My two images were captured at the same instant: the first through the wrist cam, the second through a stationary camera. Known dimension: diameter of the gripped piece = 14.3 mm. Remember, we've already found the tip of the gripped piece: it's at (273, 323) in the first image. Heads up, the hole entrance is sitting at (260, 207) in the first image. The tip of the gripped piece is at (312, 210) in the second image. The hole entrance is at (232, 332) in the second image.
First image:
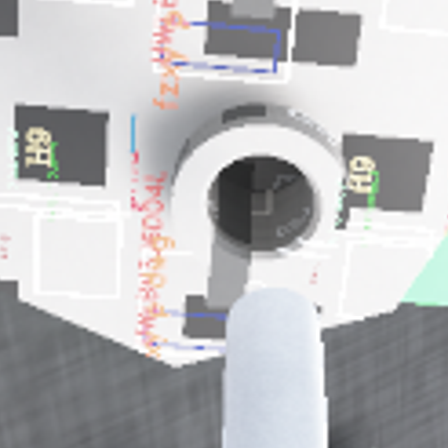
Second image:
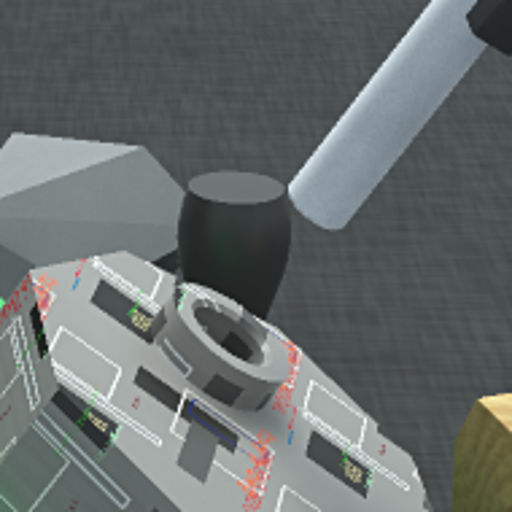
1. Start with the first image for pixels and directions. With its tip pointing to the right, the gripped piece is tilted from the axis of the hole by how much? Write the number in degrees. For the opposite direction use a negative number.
0
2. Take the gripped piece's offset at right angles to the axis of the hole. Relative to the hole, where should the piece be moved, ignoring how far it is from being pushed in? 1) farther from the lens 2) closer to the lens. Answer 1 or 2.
2
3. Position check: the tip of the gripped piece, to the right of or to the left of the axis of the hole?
Right
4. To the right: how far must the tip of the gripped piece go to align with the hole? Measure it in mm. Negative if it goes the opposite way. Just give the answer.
-2
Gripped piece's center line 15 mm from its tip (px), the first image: (274, 379)
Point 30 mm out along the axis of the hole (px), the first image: (261, 299)
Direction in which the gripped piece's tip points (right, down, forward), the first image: [-0.01, -0.57, 0.82]
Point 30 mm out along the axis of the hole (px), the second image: (315, 226)
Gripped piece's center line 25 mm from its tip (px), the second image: (384, 119)
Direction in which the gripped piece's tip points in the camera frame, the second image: [-0.57, 0.74, 0.36]
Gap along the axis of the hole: 31 mm
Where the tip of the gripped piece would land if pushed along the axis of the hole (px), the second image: (225, 320)
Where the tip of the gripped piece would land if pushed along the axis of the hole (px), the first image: (271, 225)
